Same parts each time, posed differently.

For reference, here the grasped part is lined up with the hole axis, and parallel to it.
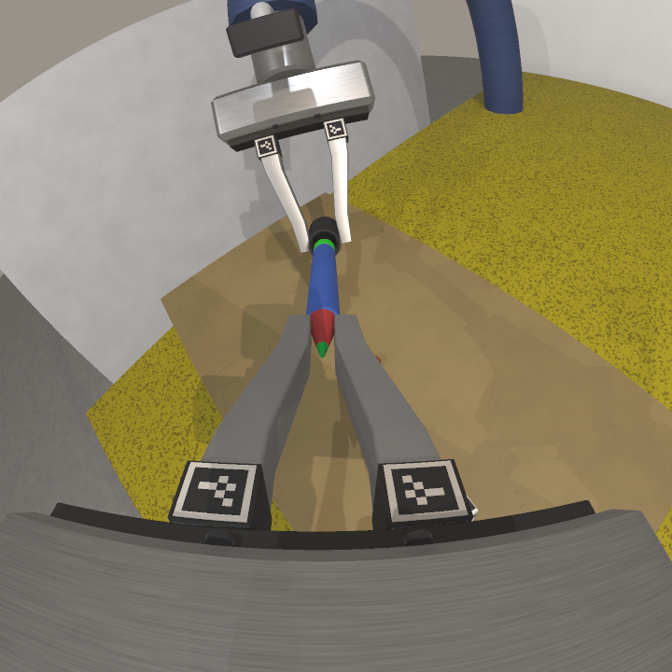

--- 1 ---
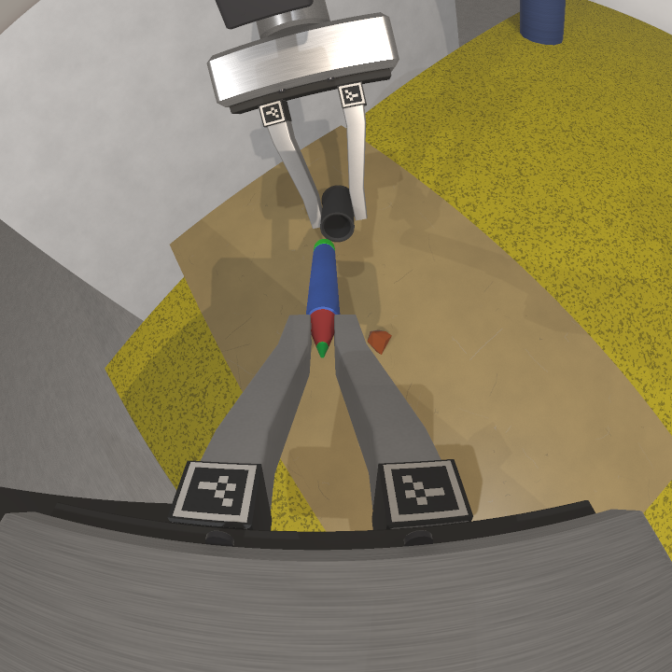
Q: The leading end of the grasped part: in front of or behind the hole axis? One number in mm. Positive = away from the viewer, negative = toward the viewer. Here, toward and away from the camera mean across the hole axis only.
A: 16.6
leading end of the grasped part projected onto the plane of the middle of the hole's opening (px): [324, 246]
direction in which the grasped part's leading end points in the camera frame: [-0.02, -0.47, 0.88]

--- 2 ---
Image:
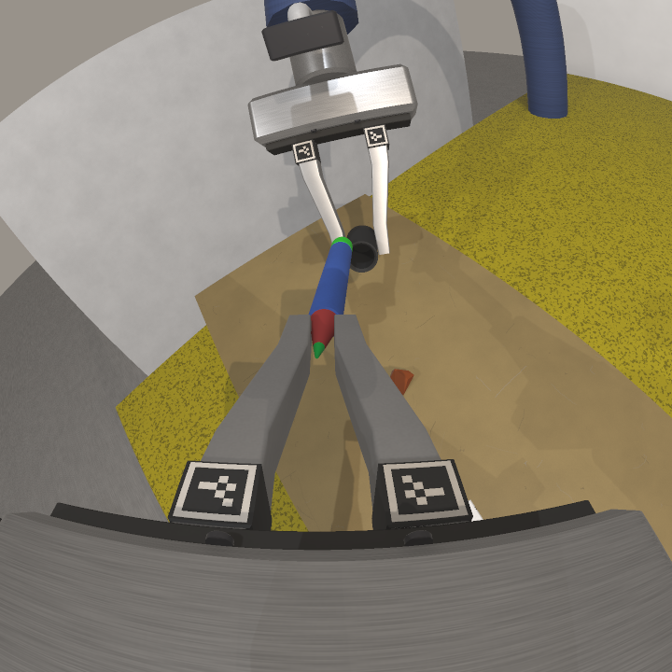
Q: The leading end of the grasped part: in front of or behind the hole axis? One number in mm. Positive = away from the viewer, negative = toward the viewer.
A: -6.2
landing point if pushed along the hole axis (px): [342, 246]
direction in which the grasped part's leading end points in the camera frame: [0.08, -0.48, 0.87]

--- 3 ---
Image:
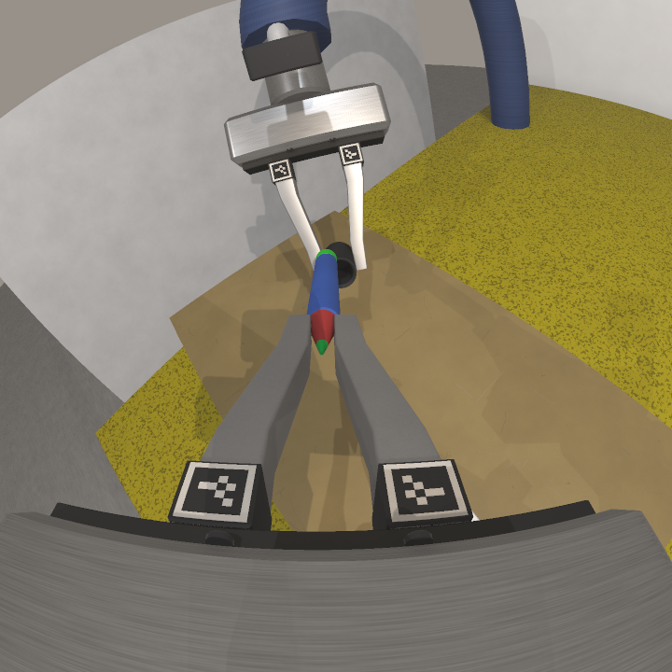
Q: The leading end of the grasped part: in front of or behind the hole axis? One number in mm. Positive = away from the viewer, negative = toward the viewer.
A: -12.0
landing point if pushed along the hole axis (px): [326, 258]
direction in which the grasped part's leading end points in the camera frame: [-0.01, -0.42, 0.91]

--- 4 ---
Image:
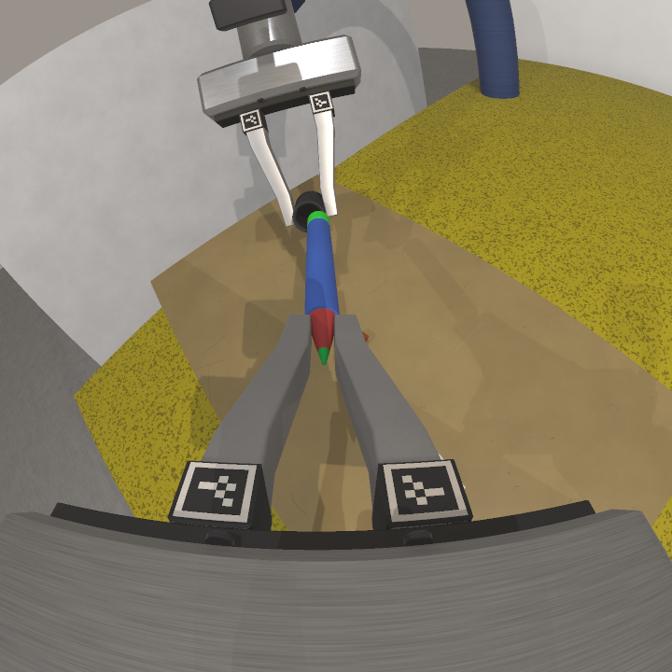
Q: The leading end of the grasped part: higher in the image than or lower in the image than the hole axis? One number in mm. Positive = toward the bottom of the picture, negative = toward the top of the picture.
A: 0.3
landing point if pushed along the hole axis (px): [318, 217]
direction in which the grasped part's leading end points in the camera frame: [-0.05, -0.61, 0.79]

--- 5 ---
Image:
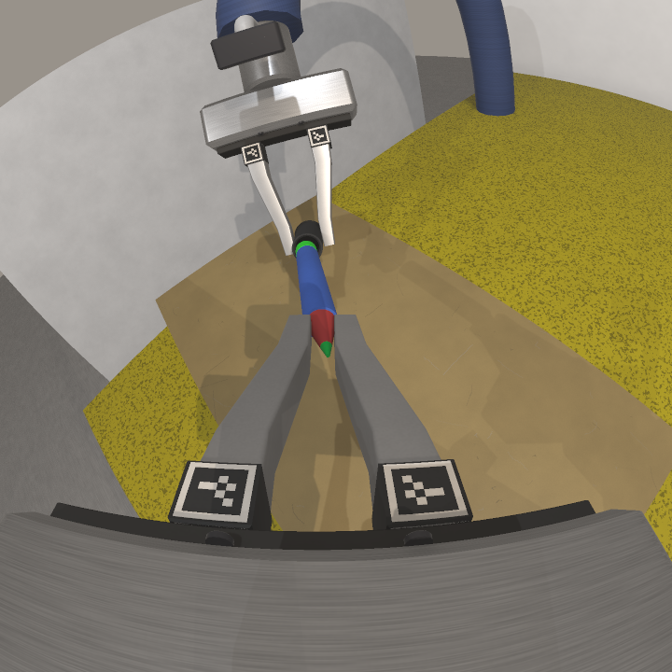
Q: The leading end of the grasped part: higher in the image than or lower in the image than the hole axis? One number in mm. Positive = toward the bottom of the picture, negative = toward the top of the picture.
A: -4.1
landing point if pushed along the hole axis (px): [307, 243]
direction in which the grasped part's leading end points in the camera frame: [-0.12, -0.46, 0.88]

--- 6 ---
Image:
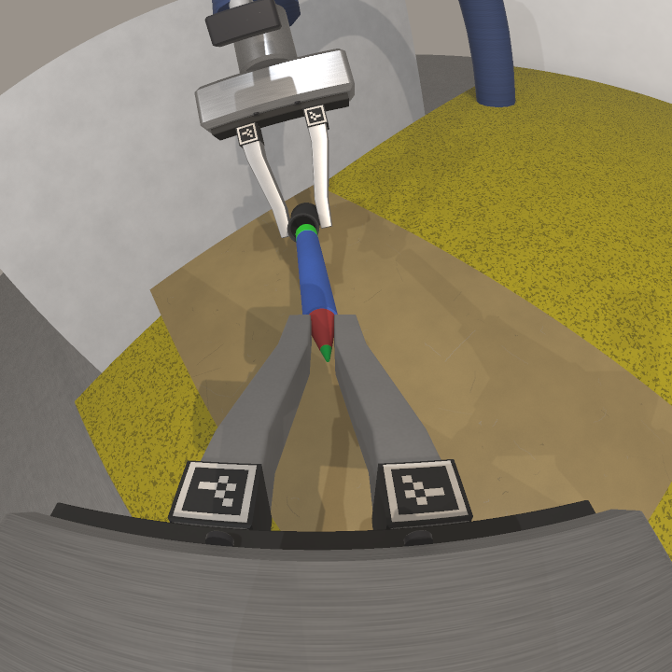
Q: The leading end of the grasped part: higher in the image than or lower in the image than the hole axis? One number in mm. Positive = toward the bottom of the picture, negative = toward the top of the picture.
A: 0.2
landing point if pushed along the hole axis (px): [307, 229]
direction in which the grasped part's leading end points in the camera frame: [-0.12, -0.54, 0.83]

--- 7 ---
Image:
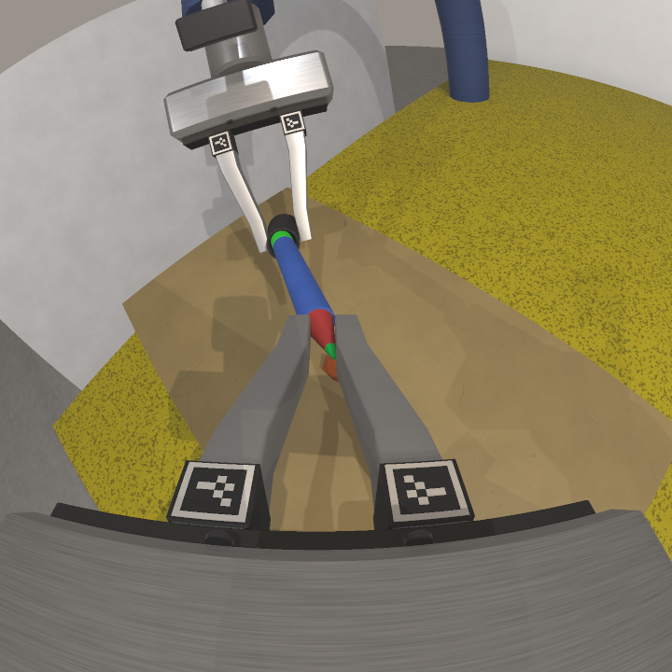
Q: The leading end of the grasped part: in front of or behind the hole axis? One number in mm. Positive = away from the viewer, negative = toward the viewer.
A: -2.9
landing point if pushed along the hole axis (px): [281, 240]
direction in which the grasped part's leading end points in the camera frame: [-0.26, -0.50, 0.82]
